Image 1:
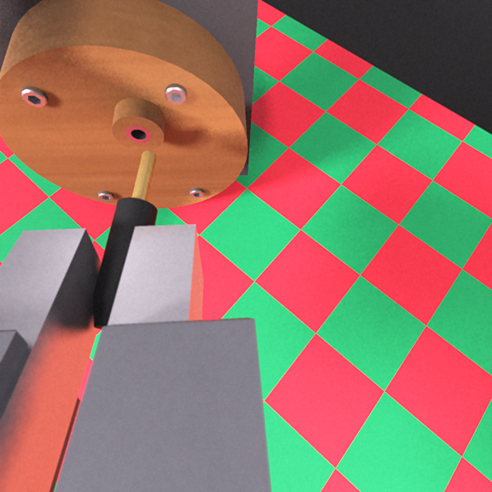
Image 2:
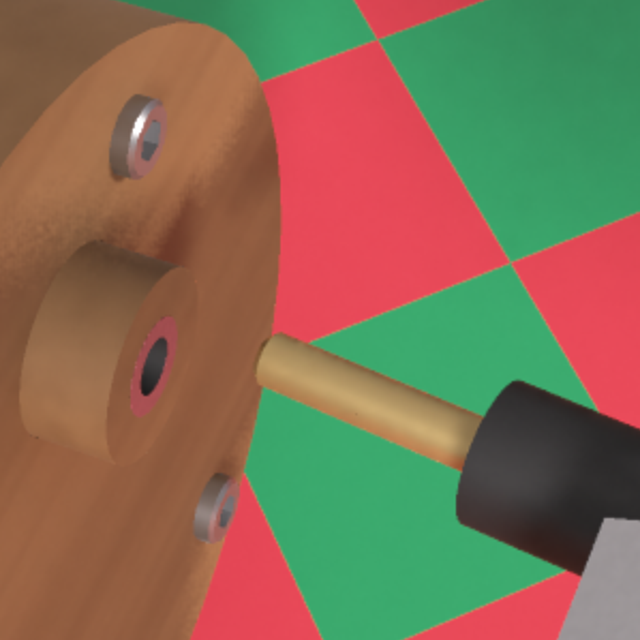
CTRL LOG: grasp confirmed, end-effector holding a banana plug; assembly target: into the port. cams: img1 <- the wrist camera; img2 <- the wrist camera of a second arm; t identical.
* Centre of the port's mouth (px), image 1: [138, 134]

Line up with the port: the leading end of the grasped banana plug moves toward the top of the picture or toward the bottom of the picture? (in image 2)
Down

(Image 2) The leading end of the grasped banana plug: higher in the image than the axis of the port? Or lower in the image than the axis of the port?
Higher

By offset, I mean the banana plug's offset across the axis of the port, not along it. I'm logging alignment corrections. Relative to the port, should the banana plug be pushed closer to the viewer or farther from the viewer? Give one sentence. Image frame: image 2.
It should be pushed closer to the viewer.
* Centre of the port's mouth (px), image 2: [153, 366]
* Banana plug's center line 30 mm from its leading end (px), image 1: [128, 249]
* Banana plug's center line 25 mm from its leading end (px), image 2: [585, 492]
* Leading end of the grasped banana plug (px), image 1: [150, 153]
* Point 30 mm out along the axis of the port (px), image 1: [130, 226]
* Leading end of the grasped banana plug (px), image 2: [263, 355]

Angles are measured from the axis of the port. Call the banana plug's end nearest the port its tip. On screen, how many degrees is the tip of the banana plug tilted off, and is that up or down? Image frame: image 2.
5°, up

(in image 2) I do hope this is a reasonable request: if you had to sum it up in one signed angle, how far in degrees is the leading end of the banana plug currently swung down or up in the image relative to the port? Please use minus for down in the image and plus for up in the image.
+5°
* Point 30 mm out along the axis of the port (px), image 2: [558, 496]
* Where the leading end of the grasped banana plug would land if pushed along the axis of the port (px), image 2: [175, 327]
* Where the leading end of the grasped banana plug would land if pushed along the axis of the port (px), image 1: [151, 134]
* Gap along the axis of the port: 6.9 mm

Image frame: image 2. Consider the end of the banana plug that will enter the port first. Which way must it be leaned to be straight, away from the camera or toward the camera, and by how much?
Toward the camera, 5°

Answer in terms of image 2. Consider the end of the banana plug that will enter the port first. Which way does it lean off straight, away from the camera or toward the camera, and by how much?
Away from the camera, 5°
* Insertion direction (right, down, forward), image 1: [-0.06, -0.93, 0.37]

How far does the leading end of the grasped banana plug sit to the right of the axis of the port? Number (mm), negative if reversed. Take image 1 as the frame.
3.5
